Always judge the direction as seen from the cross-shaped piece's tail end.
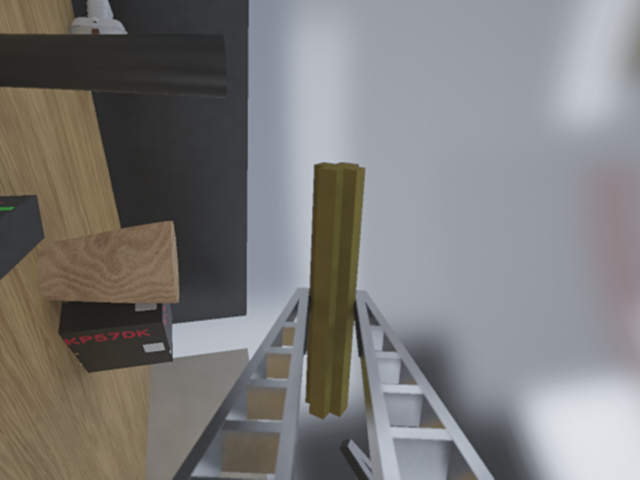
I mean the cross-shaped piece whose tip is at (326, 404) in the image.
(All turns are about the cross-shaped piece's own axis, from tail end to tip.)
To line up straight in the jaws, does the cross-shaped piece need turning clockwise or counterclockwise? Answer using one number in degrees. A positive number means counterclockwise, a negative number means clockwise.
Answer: +29
